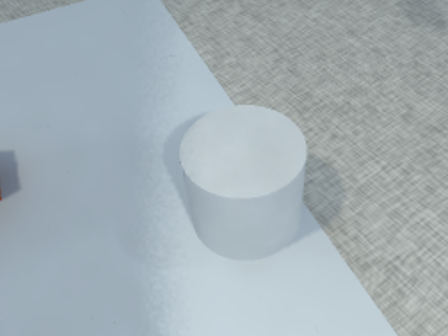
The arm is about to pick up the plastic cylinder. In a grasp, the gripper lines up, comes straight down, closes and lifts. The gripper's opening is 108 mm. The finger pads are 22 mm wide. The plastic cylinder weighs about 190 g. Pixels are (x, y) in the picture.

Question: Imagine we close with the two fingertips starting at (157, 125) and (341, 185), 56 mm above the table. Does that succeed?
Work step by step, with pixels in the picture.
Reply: Way in: clear.
The fingers overlap it by 4 mm from their tips.
Width at the pads: 66 mm
Once gripped, the pads press on it head-on.
Weight: about 190 g
Center of mass: (245, 183), 1 mm horizontally from the middle of where it's gripped
The pads can hold that.
Answer: Yes
